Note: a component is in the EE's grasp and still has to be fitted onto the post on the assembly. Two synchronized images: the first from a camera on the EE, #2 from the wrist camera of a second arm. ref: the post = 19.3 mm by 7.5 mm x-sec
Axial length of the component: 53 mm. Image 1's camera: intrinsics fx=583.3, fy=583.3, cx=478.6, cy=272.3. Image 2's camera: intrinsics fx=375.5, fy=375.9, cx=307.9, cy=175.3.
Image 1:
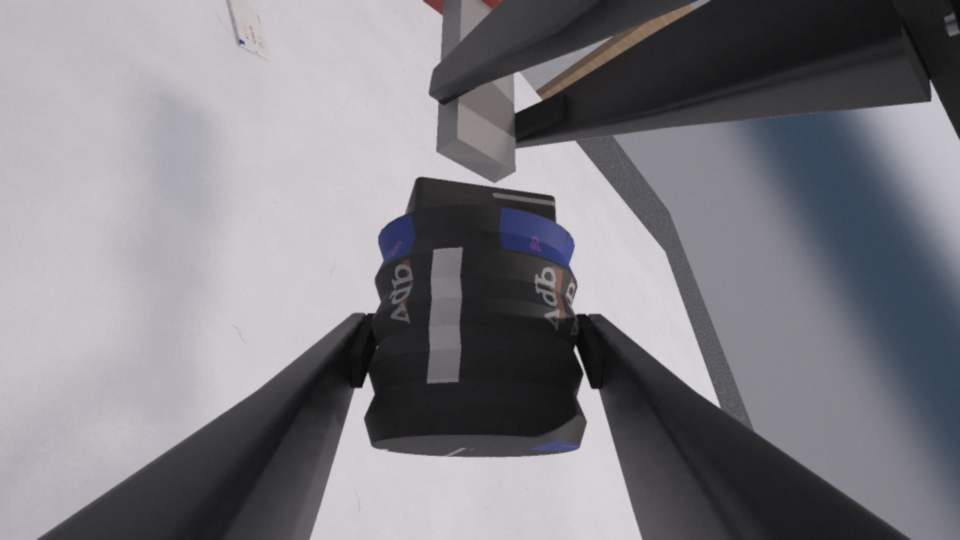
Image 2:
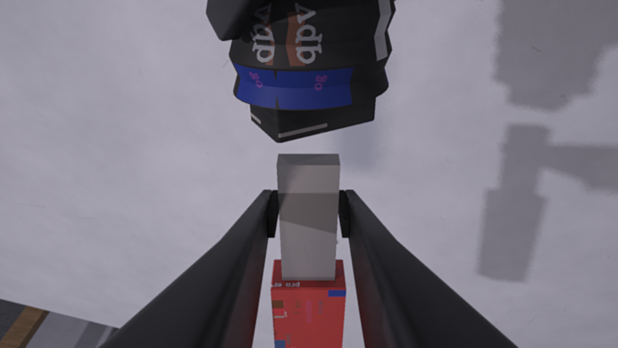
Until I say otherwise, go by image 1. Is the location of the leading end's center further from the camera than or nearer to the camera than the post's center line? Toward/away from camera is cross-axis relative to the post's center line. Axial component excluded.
nearer

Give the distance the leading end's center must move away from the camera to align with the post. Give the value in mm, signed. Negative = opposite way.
2

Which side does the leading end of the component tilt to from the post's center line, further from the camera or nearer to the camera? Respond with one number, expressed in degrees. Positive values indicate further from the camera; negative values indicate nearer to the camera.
-0.8

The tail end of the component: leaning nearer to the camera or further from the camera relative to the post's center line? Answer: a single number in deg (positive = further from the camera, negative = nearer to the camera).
0.8

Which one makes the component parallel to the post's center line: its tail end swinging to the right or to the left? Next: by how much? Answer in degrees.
left, 0.5°

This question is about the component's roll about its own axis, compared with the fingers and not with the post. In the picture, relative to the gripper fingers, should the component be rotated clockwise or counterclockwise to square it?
It should be rotated counterclockwise.

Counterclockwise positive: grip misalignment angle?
-14.8°

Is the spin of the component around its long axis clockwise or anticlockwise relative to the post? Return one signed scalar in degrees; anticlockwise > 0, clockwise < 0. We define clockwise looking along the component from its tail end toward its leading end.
28.5

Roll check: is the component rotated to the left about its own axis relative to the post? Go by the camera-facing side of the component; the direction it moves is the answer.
yes
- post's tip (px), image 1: (476, 162)
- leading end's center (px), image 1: (477, 207)
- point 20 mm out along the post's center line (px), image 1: (475, 236)
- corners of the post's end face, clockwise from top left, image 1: (435, 151), (457, 137), (515, 171), (494, 183)
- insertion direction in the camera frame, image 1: [0.01, -0.91, 0.41]
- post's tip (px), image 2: (308, 159)
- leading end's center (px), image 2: (312, 120)
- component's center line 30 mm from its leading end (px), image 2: (311, 6)
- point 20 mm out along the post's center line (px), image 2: (308, 96)
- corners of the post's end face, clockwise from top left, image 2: (278, 153), (338, 153), (340, 165), (276, 165)
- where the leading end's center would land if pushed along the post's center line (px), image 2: (312, 161)
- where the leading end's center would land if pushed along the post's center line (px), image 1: (478, 157)

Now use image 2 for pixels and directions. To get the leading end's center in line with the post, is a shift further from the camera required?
yes

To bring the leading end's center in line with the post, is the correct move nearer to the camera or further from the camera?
further

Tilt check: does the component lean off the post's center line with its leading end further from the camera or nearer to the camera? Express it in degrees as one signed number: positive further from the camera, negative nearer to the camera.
-0.2

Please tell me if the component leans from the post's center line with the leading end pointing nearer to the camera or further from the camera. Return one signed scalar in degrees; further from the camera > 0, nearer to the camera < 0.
-0.2
